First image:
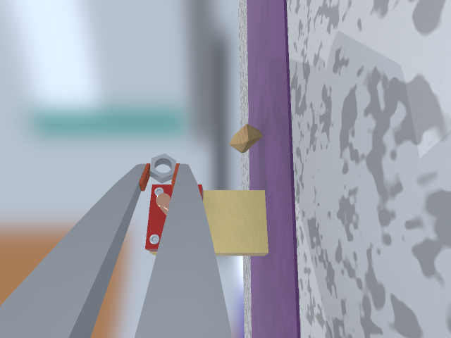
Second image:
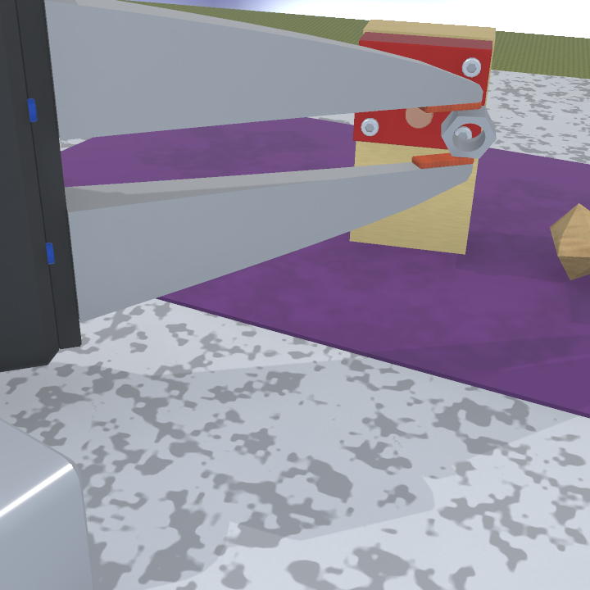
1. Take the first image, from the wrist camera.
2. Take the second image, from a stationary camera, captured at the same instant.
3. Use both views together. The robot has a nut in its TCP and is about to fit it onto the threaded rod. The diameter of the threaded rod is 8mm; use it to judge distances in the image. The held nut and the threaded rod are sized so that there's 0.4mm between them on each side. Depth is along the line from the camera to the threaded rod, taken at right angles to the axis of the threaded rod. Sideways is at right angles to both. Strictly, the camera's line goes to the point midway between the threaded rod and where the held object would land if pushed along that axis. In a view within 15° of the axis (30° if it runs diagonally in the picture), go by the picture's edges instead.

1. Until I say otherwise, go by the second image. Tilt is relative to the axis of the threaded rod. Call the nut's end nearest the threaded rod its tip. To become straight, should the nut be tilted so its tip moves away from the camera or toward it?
It should be tilted so its tip moves away from the camera.
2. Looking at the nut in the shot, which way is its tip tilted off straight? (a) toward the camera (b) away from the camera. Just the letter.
a
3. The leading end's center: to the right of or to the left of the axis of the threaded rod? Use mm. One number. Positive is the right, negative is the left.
14.1
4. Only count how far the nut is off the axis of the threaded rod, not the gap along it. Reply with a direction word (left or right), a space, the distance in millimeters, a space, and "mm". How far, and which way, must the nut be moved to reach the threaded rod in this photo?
left 14.1 mm
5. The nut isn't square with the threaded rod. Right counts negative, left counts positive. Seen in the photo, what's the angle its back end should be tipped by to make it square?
7°
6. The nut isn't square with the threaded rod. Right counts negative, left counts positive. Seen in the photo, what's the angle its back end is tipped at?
-7°
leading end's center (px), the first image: (163,171)
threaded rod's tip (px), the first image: (163,199)
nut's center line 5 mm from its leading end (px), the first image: (163,167)
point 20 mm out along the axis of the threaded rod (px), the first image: (154,187)
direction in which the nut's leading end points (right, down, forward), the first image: [-0.22, 0.47, 0.85]
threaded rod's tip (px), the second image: (418,115)
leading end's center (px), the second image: (467,125)
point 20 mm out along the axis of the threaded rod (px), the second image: (412,136)
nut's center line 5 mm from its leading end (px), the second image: (468,134)
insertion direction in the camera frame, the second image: [0.21, -0.46, 0.86]
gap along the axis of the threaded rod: 5.5 mm
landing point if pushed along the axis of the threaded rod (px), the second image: (468,119)
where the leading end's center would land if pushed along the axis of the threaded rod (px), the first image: (165,175)
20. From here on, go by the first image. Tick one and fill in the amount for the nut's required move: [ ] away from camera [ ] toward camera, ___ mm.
Toward camera, 11.8 mm
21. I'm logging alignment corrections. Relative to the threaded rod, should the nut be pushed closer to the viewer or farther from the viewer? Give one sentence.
It should be pushed closer to the viewer.
